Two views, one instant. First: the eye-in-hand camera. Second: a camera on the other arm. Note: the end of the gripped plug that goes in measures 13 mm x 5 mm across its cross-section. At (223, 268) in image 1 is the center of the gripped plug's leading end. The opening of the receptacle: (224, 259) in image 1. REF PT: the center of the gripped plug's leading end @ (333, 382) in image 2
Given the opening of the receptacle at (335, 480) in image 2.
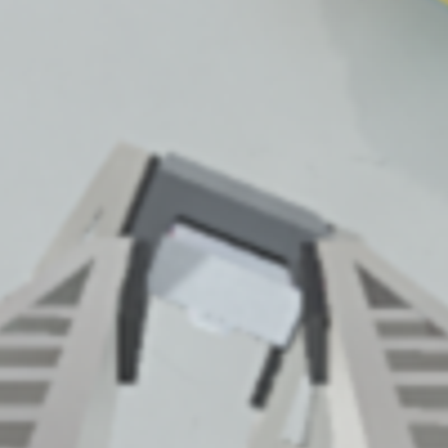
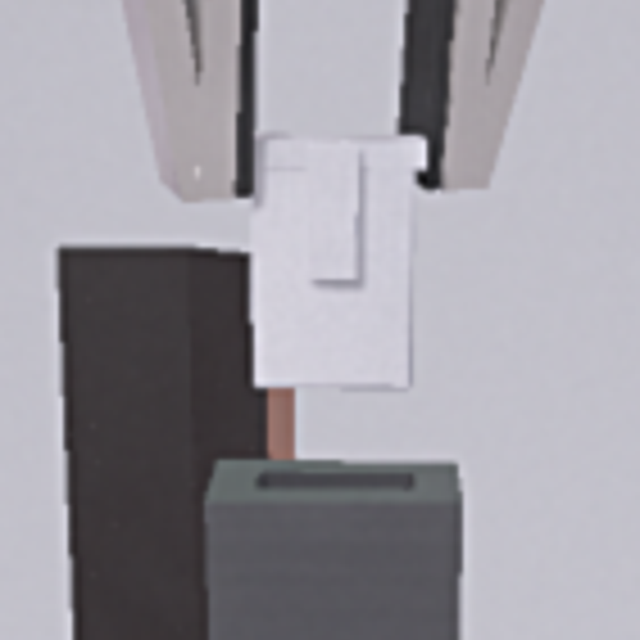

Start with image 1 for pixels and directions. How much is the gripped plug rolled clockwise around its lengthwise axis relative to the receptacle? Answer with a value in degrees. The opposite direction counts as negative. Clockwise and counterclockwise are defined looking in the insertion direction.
0
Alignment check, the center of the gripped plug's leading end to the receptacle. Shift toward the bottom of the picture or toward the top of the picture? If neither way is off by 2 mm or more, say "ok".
ok
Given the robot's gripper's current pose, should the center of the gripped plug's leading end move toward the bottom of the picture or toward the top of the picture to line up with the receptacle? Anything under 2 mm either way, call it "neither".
neither
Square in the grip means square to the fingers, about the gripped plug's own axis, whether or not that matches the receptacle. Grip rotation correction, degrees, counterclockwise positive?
+22°
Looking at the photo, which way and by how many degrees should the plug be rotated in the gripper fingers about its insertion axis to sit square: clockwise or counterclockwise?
counterclockwise, 22°
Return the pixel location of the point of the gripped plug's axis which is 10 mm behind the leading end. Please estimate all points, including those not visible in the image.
(223, 279)
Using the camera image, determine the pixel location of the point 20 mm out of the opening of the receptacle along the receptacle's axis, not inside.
(225, 282)
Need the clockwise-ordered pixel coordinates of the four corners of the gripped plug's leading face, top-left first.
(175, 223), (289, 270), (270, 313), (157, 266)
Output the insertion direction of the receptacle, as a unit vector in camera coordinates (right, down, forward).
[-0.03, -0.12, 0.99]
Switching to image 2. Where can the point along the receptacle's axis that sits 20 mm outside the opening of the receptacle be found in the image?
(335, 241)
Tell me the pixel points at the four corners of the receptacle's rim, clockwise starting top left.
(258, 471), (414, 472), (415, 490), (254, 489)
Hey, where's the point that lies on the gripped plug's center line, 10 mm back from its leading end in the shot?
(333, 261)
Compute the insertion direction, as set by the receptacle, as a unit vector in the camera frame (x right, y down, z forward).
[-0.01, 0.91, 0.41]
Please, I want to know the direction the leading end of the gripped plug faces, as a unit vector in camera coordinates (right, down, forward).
[-0.01, 0.92, 0.40]
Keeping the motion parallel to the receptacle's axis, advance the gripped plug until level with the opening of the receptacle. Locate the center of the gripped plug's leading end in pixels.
(333, 480)
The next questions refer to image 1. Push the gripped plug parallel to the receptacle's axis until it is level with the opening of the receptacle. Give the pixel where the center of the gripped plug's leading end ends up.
(223, 259)
